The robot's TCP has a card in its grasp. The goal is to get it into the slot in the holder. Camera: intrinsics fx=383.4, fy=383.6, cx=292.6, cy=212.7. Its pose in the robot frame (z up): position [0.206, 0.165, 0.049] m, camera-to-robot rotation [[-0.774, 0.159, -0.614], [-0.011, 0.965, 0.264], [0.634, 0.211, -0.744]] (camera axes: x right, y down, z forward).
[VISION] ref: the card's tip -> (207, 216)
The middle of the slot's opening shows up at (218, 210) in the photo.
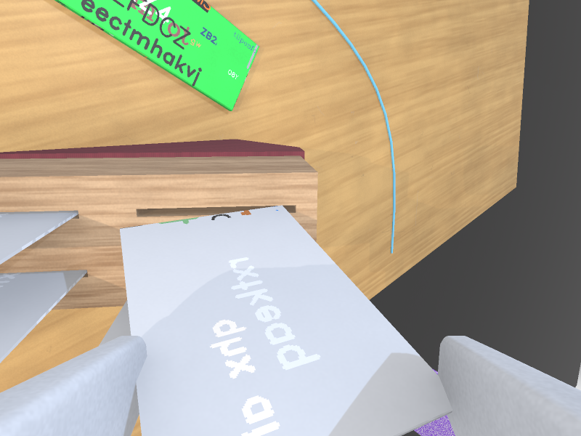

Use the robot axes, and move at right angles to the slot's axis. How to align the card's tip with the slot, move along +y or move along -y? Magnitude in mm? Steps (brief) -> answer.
Move right ≈ 2.8 mm, along [-0.80, 0.32, 0.51]
Move to the far side ≈ -0.6 mm, along [0.27, 0.95, -0.18]
y: 2.8 × 0.32 + -0.6 × 0.95 = 0.3 mm
Answer: 0.3 mm +y
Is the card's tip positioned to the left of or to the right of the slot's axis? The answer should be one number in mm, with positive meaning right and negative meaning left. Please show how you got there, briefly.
Leading end at (207, 216), slot at (218, 210)
Gap along the axis ≈ 8.4 mm
Pushed straight in, it lands at (209, 210)
Its miss has a component of 8.1 px left
Scale that way ≈ 2.86 px/mm
Offset = 8.1 / 2.86 = 2.8 mm
Answer: -2.8
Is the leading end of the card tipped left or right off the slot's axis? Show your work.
Leading end at (207, 216)
50 mm back along its center line: (258, 314)
If it were straight, that would be at (184, 282)
The difference has a component of 81.6 px right
At about 4.56 px/mm, that's 81.6 / 4.56 = 17.9 mm
Its rear end leans asin(17.9 / 50) = 21° that way, so its leading end points left
Answer: Left
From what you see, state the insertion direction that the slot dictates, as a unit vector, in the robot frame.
[-0.54, 0.00, -0.84]
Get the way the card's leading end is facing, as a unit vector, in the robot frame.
[-0.24, -0.21, -0.95]
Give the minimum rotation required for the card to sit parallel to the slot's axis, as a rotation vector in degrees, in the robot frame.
[10, 18, -7]
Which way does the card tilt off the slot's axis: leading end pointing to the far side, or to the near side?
Near side
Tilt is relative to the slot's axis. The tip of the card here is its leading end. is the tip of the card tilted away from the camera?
no
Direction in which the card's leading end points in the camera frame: [-0.41, -0.44, 0.80]
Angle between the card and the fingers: 30°
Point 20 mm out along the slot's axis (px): (213, 228)
